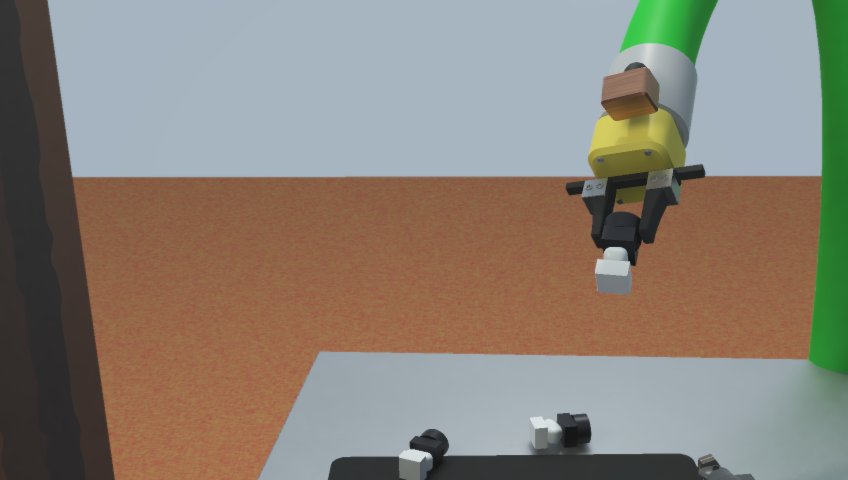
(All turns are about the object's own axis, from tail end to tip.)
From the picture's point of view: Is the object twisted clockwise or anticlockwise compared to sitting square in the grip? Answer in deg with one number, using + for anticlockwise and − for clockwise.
-14
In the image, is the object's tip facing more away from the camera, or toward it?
toward
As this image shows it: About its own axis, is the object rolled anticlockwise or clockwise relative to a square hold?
clockwise
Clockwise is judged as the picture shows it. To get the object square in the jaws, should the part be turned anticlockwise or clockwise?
anticlockwise
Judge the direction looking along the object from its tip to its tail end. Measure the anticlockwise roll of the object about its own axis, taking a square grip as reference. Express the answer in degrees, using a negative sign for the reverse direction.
-14
